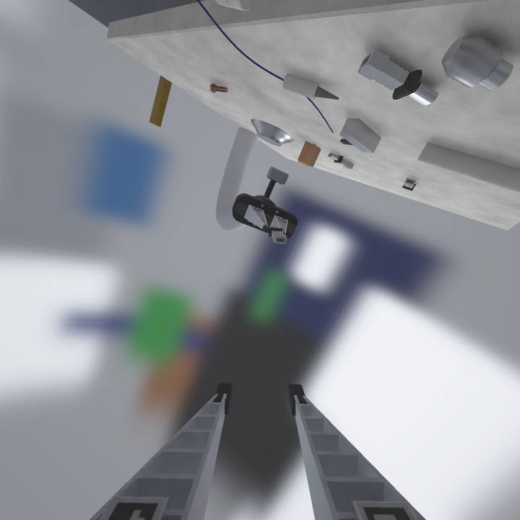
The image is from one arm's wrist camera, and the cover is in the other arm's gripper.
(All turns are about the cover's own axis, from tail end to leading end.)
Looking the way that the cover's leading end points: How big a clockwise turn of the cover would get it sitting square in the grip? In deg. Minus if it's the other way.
-17

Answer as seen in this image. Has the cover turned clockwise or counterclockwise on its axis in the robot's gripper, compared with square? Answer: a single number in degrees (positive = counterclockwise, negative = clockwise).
+17

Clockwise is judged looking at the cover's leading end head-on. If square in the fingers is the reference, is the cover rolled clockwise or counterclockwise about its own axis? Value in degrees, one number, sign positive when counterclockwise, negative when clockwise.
+17

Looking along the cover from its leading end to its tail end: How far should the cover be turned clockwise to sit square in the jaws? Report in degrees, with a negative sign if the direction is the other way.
+17

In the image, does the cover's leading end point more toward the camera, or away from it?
Toward
